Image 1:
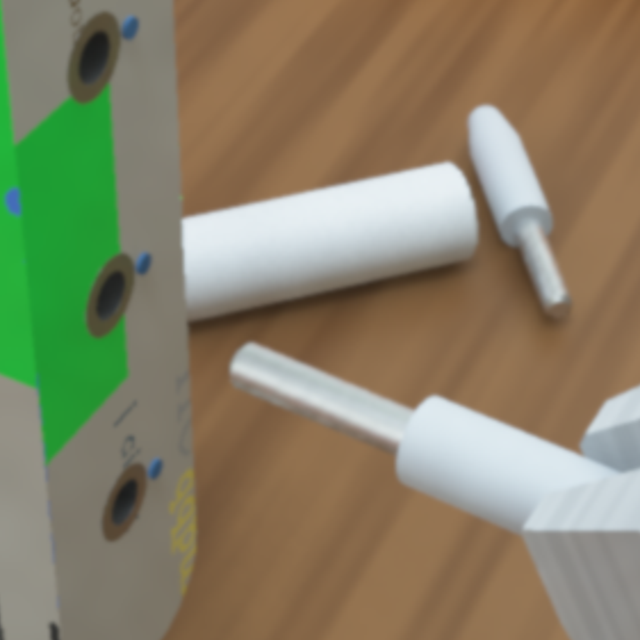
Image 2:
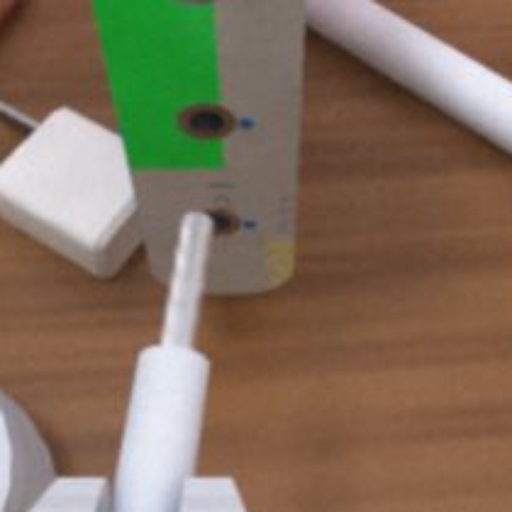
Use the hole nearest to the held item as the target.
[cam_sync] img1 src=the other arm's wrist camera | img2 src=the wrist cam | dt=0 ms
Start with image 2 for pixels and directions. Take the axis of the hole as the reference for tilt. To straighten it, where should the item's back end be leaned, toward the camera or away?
It should be leaned away from the camera.

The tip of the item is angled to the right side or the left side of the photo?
It is angled to the right side.

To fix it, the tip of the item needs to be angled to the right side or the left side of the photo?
It needs to be angled to the left side.

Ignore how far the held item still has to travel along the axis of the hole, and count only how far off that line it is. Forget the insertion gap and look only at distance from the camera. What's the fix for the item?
Move it toward the camera.

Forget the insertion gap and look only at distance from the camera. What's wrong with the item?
Too far from the camera.
